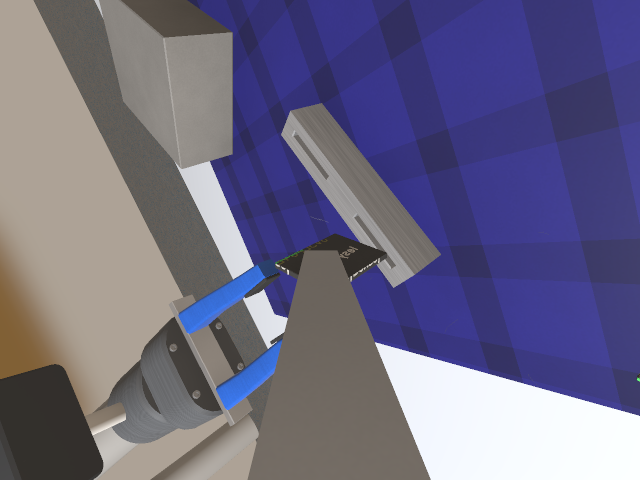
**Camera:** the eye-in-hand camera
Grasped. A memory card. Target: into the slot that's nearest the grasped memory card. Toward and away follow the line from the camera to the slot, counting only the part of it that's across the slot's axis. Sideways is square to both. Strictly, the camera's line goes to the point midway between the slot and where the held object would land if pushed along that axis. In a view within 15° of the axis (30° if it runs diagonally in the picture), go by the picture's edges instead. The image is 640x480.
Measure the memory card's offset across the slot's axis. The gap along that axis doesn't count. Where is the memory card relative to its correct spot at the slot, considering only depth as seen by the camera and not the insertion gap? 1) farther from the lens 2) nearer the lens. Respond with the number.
2
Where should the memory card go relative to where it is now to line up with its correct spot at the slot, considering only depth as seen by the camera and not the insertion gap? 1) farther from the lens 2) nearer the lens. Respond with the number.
1
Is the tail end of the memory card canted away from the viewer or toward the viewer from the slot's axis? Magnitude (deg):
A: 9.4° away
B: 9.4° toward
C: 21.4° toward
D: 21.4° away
B
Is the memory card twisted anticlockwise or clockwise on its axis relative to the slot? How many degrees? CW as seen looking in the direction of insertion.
39.3° anticlockwise
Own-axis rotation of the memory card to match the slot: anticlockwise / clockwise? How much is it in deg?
39.3° clockwise
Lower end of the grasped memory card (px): (359, 244)
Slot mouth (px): (373, 240)
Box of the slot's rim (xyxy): [353, 214, 394, 268]
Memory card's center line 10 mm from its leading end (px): (343, 254)
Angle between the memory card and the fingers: 42.7°
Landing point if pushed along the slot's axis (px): (375, 235)
